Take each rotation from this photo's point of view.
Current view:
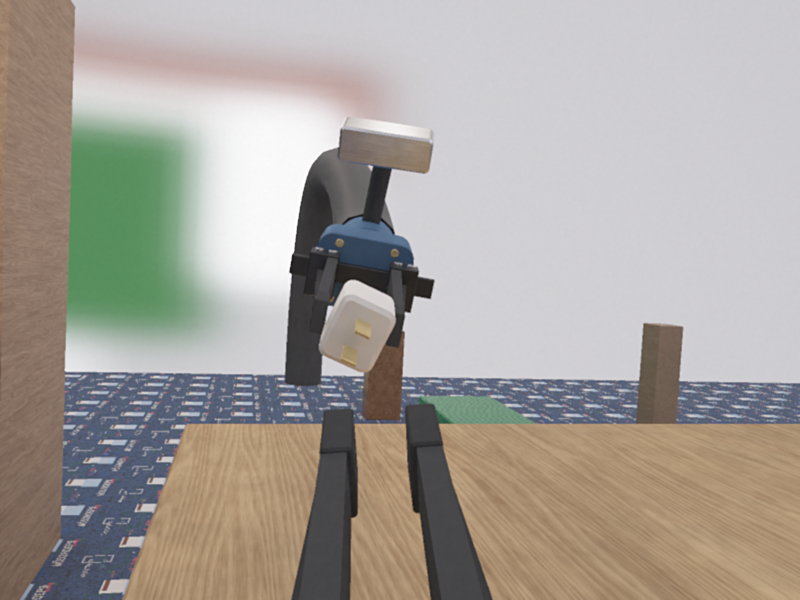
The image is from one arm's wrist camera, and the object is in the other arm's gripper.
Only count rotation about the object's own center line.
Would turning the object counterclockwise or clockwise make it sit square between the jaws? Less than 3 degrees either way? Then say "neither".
Counterclockwise
